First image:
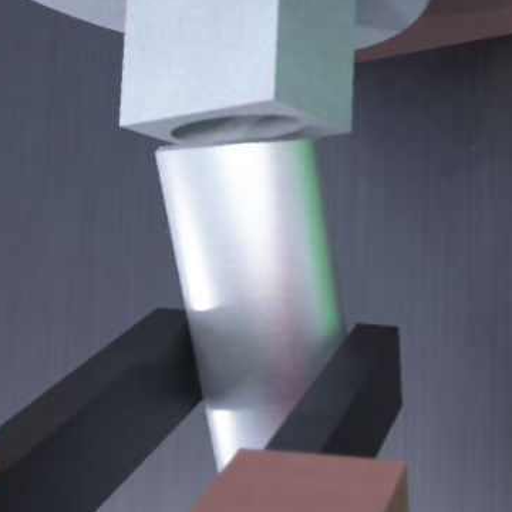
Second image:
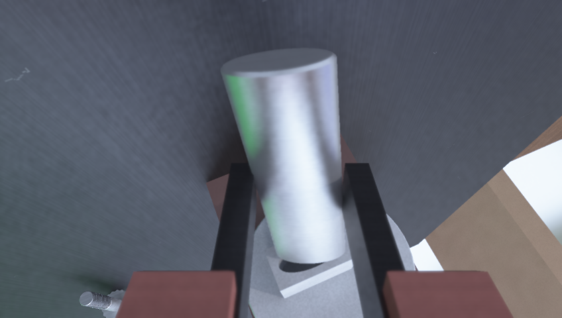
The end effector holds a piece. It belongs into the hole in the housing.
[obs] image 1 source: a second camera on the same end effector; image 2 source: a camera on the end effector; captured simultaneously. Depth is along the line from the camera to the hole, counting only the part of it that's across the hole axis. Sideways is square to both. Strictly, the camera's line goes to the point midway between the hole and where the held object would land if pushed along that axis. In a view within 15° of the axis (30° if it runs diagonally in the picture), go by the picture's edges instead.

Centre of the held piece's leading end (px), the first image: (236, 140)
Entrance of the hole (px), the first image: (236, 129)
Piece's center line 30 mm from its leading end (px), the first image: (274, 361)
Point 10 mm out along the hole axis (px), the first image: (232, 204)
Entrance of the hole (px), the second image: (310, 253)
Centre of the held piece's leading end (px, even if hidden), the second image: (310, 252)
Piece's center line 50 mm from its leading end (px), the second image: (289, 132)
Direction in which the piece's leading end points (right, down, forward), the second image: [0.15, 0.69, 0.71]
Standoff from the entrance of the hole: 1.5 mm
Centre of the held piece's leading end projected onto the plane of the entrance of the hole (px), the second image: (310, 253)
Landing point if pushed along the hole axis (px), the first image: (236, 129)
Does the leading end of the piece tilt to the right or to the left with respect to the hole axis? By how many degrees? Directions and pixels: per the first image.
Left, 11.8 deg
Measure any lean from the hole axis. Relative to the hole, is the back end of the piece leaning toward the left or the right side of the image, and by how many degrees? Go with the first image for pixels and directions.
Toward the right side, 11.8 degrees
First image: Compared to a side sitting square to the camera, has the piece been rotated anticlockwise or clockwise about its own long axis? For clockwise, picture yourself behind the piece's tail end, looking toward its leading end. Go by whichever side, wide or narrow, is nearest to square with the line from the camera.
Anticlockwise
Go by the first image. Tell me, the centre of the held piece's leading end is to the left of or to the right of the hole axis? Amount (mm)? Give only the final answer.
Right, 0.1 mm
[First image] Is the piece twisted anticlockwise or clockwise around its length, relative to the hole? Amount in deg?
Clockwise, 22.7 deg
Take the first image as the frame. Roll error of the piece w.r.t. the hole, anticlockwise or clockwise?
Clockwise
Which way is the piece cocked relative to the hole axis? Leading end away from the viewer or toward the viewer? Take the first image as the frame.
Toward
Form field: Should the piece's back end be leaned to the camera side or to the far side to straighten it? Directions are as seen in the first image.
The back end should be leaned 14.4° to the camera side.
